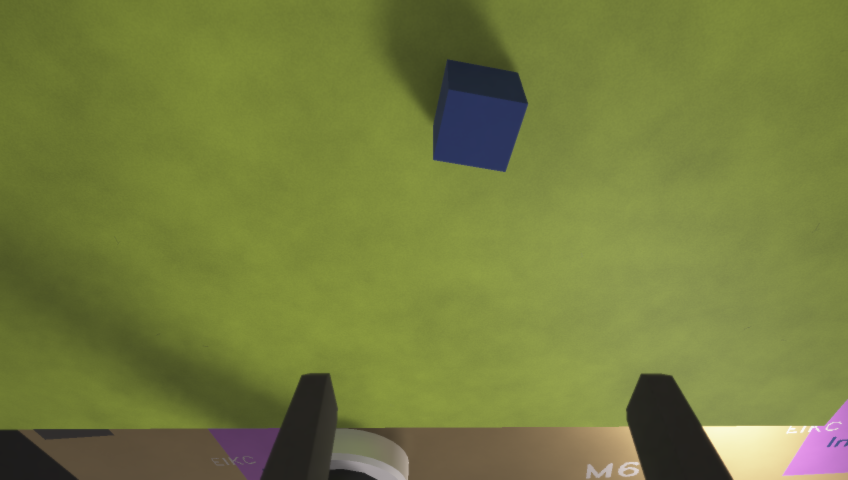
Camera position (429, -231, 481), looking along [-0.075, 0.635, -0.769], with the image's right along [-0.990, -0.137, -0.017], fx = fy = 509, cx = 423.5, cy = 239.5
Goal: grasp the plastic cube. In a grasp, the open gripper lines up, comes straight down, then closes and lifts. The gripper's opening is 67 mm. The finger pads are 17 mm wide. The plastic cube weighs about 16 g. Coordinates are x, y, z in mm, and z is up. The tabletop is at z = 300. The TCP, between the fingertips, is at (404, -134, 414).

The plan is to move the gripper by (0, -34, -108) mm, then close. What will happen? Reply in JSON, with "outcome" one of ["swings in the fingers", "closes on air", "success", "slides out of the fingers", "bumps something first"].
{"outcome": "success"}

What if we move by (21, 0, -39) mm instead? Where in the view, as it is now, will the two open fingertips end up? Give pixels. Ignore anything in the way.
(281, 264) and (520, 263)

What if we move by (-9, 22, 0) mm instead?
(366, 444) and (631, 445)

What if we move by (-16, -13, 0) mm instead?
(410, 363) and (731, 363)

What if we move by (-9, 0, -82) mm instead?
(395, 192) and (587, 190)
